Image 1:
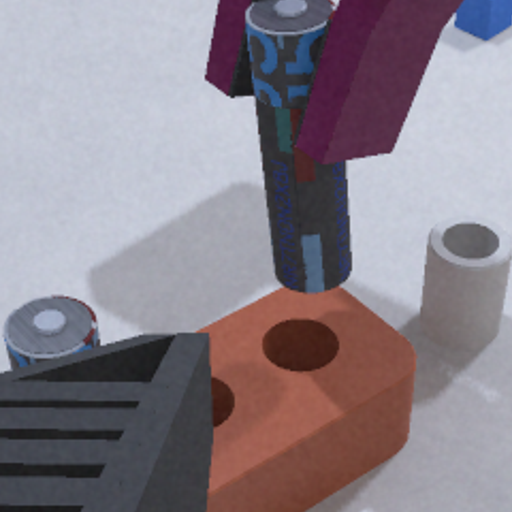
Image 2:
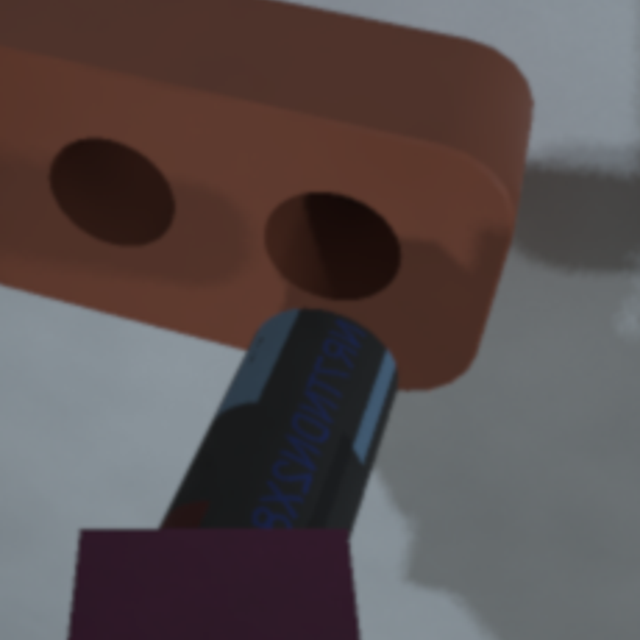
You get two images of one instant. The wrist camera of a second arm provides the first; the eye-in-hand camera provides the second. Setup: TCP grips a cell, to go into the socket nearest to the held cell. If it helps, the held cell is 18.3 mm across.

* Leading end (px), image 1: (313, 269)
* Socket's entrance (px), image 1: (300, 344)
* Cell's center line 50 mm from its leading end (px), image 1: (296, 78)
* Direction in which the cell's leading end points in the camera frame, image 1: [0.06, 0.71, 0.70]
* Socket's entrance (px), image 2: (331, 248)
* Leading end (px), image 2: (323, 367)
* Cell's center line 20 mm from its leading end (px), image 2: (274, 487)
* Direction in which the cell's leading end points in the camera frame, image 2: [0.34, -0.54, 0.77]
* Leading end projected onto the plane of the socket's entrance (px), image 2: (360, 253)
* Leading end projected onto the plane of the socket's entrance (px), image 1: (312, 336)

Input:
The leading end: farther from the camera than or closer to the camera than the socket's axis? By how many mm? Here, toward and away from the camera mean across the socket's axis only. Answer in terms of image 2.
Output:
Closer, 0.8 mm

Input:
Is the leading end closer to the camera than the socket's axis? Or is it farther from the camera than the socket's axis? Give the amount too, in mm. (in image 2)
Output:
Closer, 0.8 mm

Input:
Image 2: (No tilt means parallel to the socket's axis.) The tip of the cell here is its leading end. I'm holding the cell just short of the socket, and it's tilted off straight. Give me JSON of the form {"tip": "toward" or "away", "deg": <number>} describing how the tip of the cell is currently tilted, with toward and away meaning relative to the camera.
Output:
{"tip": "away", "deg": 3.9}

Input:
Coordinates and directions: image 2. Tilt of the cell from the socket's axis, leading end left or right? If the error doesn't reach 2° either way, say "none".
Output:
Right

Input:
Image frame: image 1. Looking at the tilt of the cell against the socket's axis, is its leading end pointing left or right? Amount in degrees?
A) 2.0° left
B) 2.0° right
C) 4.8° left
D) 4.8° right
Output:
D

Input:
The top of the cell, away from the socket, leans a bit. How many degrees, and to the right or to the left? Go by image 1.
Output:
4.8° to the left

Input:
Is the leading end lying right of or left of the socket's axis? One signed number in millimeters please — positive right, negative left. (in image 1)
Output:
+2.8

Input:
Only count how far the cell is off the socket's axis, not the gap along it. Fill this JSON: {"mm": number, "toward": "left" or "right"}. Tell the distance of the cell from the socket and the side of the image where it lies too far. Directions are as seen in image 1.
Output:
{"mm": 2.8, "toward": "right"}
